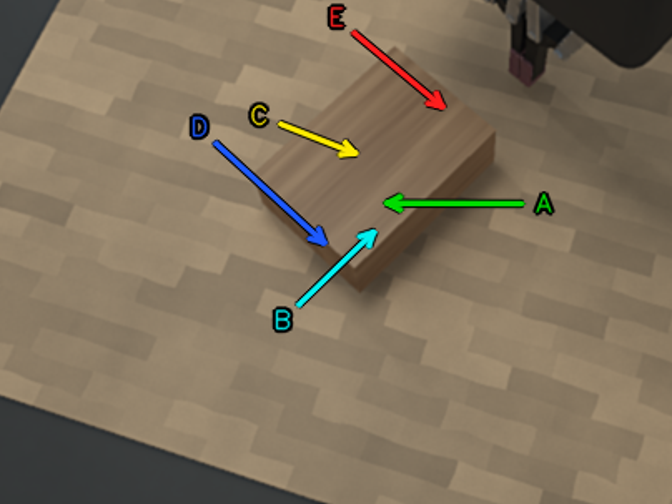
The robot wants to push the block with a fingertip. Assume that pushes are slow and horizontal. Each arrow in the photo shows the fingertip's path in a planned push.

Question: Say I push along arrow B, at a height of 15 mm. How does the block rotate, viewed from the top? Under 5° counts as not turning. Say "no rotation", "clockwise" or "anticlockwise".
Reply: anticlockwise
